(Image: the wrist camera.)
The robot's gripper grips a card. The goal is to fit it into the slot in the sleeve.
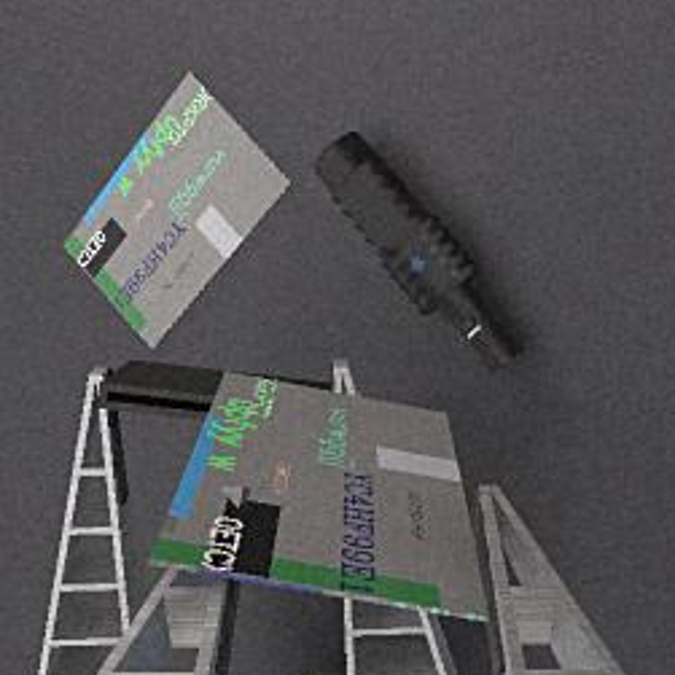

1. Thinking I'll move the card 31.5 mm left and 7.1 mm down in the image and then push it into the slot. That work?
No. Tilt the card's rear end 10° up in the image, pivoting on its leading end. Twist it 4° counterclockwise, as seen from its rear end. Then make that move, and slide it straight in.

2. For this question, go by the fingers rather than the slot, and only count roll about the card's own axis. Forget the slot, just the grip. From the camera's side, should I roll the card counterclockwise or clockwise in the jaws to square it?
counterclockwise
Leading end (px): (336, 393)
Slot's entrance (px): (215, 408)
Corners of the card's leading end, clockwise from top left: (231, 372), (440, 411), (439, 415), (230, 375)
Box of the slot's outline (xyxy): [106, 391, 322, 425]
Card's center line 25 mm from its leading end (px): (333, 435)
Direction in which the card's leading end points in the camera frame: [-0.03, -0.32, 0.95]
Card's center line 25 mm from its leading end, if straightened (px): (336, 416)
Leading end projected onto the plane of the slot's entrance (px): (337, 380)
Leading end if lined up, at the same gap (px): (205, 424)
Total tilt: 10°
